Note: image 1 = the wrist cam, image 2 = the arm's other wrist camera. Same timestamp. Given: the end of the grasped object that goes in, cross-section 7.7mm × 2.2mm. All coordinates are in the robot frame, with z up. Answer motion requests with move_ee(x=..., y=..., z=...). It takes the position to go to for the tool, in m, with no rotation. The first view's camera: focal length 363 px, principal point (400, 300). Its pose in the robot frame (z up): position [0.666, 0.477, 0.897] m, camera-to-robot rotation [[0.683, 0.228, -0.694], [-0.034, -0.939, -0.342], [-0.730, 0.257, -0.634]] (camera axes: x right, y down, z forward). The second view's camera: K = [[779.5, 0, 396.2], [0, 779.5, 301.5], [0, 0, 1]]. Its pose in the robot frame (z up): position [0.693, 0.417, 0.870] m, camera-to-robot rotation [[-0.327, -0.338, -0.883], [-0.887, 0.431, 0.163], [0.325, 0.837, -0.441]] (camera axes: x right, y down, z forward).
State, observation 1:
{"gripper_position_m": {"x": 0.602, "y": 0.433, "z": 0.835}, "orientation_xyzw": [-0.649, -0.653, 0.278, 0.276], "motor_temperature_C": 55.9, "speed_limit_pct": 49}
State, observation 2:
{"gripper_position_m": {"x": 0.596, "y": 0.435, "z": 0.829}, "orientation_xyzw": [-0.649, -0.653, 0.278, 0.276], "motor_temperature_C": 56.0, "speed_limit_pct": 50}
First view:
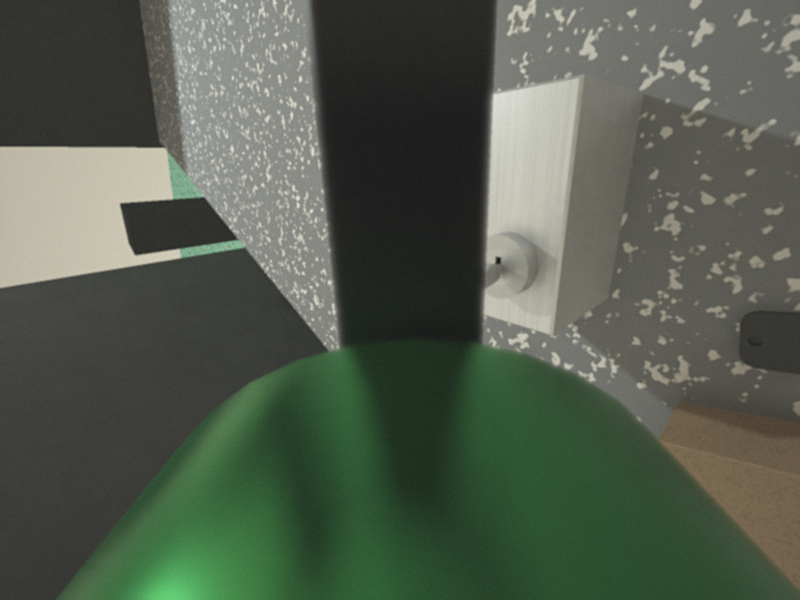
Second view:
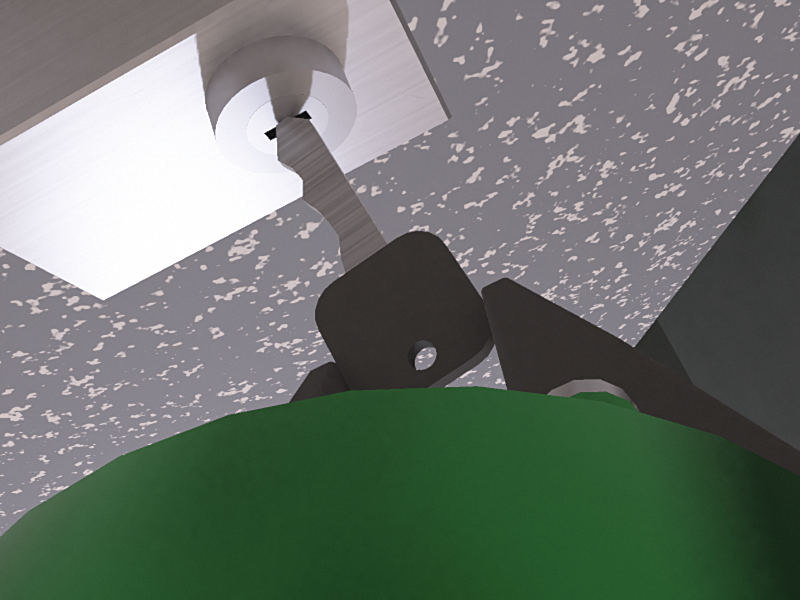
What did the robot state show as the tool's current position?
{"x": 0.596, "y": 0.435, "z": 0.829}

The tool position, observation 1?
{"x": 0.602, "y": 0.433, "z": 0.835}

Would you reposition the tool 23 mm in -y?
move_ee(x=0.596, y=0.412, z=0.829)

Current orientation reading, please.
[-0.649, -0.653, 0.278, 0.276]

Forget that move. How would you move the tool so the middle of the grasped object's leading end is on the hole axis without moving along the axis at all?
move_ee(x=0.595, y=0.435, z=0.829)
